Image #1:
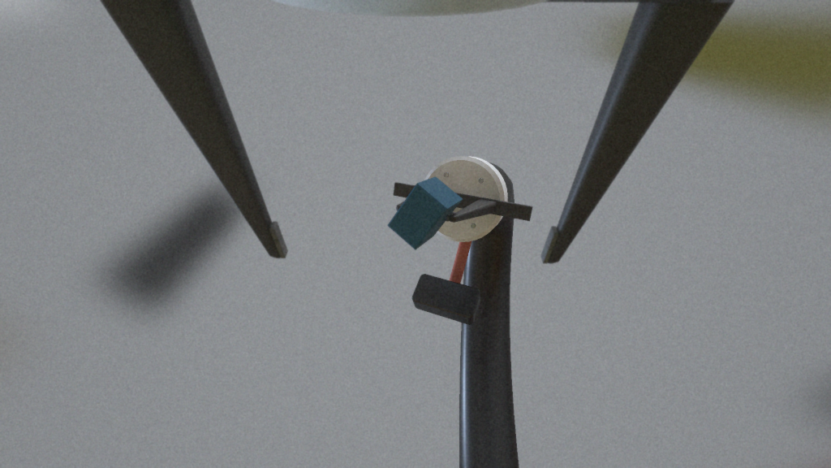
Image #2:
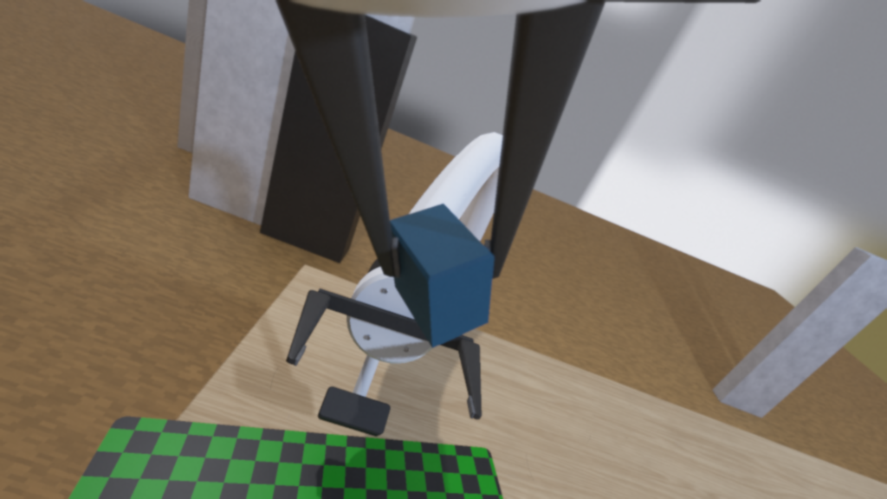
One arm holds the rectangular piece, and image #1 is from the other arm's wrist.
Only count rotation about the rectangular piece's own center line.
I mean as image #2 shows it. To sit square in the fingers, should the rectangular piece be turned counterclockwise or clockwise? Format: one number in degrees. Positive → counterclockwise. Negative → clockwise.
-30
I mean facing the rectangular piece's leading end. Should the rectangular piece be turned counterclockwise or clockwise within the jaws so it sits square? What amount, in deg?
30° counterclockwise
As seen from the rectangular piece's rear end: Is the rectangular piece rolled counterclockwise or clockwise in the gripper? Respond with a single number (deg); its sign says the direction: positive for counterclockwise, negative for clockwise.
30
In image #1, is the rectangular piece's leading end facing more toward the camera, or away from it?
Toward
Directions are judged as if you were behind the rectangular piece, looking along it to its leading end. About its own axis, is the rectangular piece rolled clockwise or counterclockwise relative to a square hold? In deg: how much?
30° counterclockwise
